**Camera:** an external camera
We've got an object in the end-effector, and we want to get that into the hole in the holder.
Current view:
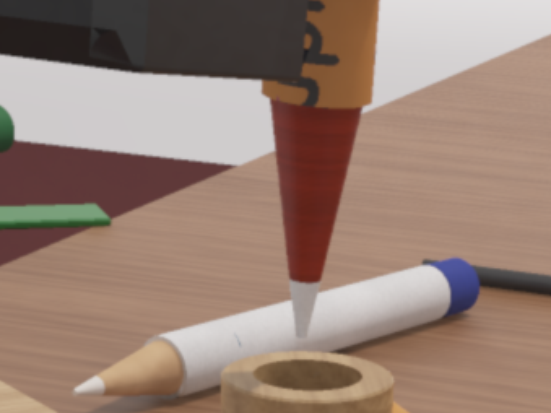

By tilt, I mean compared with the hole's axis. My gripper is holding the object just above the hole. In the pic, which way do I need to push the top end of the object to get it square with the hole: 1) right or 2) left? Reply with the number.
2

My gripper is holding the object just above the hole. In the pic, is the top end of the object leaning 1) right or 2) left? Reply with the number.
1

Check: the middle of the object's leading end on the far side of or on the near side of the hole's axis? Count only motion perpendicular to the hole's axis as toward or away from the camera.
Far side

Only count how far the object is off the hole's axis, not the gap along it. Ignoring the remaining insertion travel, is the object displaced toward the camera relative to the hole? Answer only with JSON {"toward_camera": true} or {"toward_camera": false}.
{"toward_camera": false}

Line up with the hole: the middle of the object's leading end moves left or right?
Right
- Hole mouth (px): (307, 374)
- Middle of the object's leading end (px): (301, 336)
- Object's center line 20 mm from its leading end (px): (309, 210)
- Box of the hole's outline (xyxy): [253, 359, 362, 390]
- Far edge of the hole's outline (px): (308, 359)
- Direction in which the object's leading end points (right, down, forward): [-0.10, 0.91, 0.41]
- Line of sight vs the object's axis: 73°
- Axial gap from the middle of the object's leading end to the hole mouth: 5 mm
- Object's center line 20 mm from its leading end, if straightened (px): (303, 209)
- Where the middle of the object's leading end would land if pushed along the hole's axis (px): (300, 369)
